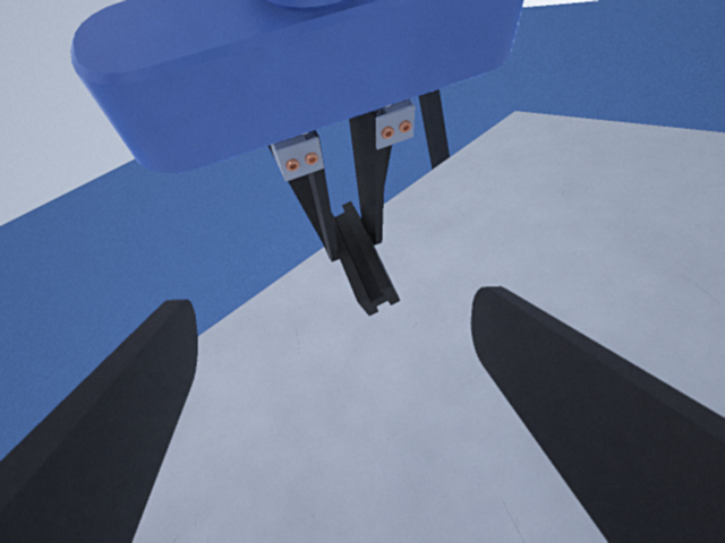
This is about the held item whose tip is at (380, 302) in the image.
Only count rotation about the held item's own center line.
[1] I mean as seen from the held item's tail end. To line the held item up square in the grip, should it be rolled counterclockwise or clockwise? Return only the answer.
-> Counterclockwise

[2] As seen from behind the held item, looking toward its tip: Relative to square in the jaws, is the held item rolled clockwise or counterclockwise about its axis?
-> Clockwise

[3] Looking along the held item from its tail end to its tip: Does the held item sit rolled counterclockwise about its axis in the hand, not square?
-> No

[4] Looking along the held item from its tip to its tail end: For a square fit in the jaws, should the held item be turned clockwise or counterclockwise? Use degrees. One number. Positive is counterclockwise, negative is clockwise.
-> -15
